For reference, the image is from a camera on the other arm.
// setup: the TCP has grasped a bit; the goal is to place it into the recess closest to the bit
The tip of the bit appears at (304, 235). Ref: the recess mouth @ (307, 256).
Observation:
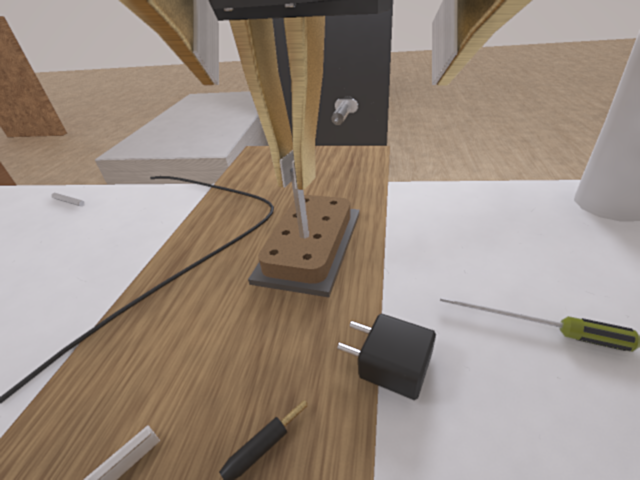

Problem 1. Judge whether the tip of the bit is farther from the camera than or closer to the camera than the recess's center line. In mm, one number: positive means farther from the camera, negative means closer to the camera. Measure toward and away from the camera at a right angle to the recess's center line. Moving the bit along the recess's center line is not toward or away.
0
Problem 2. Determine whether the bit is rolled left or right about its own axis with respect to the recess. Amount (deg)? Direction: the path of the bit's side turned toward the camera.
Can't tell exactly from this view: probably between 20° left and 16° right. I'd look again from closer, or from another side.
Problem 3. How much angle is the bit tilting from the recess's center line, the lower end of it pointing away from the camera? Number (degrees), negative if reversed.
0
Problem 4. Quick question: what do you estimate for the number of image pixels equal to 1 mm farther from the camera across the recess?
0.8
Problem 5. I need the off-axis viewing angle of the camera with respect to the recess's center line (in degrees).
50
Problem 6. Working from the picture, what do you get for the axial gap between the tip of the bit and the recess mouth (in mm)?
21
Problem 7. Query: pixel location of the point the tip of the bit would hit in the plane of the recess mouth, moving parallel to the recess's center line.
(307, 256)
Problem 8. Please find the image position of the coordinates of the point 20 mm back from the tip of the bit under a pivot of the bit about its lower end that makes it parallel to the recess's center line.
(301, 214)
